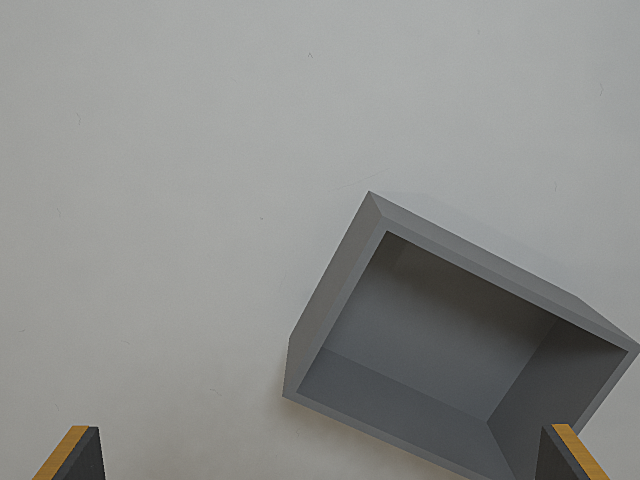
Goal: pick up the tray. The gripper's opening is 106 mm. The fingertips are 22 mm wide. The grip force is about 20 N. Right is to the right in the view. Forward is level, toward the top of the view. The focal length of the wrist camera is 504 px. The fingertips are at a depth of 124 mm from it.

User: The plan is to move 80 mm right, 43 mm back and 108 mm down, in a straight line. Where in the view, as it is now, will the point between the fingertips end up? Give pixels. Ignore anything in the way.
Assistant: [488, 381]

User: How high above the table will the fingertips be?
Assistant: 12 mm

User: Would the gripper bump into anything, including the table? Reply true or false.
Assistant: true

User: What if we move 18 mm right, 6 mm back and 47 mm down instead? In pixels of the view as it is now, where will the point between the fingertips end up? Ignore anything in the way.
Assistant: [374, 382]

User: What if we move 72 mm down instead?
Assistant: [319, 332]

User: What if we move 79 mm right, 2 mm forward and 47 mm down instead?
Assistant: [557, 361]

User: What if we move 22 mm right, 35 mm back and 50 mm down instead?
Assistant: [380, 448]

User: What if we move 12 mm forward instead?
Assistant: [320, 421]

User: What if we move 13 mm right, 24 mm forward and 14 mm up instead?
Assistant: [383, 412]
